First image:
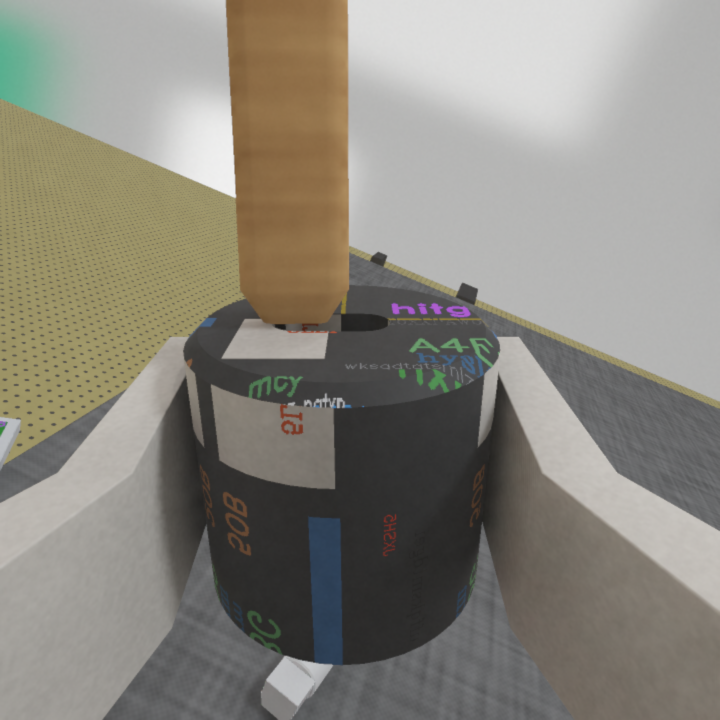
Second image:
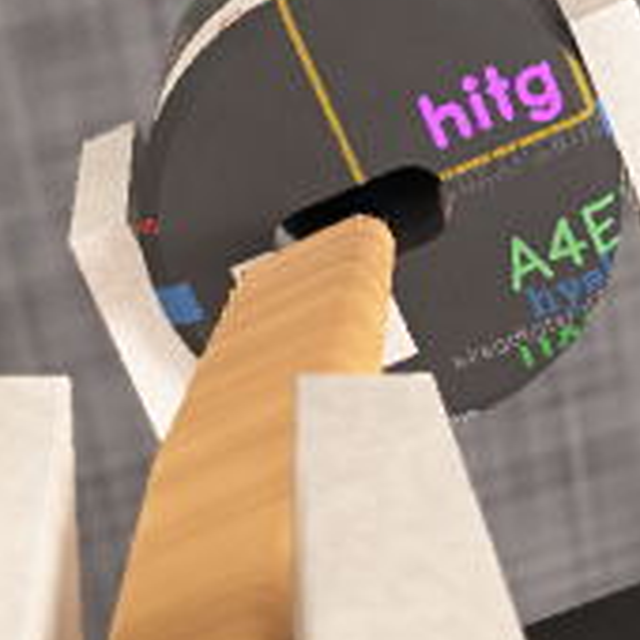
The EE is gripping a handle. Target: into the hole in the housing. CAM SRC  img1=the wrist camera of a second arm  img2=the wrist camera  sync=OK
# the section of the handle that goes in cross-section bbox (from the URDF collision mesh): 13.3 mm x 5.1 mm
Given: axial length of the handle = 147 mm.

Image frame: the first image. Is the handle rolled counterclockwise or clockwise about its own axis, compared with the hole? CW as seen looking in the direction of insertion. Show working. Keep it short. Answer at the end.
Across its leading end, its midline runs from x=263, y=321 to x=327, y=321
Matched to the hole, that would run from x=264, y=321 to x=327, y=321
So it's rolled about 2° counterclockwise
Answer: Counterclockwise
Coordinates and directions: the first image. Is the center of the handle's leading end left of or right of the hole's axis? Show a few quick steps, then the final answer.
Leading end at x=295, y=321, hole at x=330, y=322
Gap along the axis ≈ 0.4 mm
Pushed straight in, it lands at x=295, y=324
Its miss has a component of 35.0 px left
Scale that way ≈ 8.01 px/mm
Offset = 35.0 / 8.01 = 4.4 mm
Answer: Left
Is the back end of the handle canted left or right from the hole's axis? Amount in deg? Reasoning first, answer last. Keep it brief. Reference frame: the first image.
Leading end at x=295, y=321
30 mm back along its center line: x=288, y=54
If it were straight, that would be at x=282, y=45
The difference has a component of 4.4 px right
At about 9.41 px/mm, that's 4.4 / 9.41 = 0.5 mm
Its back end leans asin(0.5 / 30) = 1° that way, so its leading end points left
Answer: Right, 1°
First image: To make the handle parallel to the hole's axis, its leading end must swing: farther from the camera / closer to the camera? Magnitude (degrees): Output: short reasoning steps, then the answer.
If it were straight, the handle would be seen about 71° from end-on
It's seen about 80° from end-on
Its back end leans 80 - 71 = 9° farther from the camera, so its leading end points closer to the camera
Answer: Farther, 9°
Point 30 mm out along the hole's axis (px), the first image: x=324, y=51
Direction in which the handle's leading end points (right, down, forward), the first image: [0.00, 0.97, 0.24]
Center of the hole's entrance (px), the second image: x=361, y=227
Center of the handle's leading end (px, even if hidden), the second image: x=317, y=260
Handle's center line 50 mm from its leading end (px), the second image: x=269, y=424
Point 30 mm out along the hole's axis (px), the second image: x=373, y=367
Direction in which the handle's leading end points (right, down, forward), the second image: [0.10, -0.28, 0.96]
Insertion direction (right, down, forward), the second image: [0.03, -0.41, 0.91]
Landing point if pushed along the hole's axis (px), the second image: x=317, y=258
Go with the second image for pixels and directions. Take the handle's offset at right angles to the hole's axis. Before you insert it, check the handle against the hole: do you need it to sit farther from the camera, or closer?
Closer
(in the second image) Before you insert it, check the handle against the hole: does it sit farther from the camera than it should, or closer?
Farther
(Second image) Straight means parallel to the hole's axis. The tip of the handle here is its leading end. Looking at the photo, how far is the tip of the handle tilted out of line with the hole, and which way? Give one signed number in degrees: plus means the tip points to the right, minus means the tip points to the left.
3°
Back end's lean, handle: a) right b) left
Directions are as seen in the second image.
b
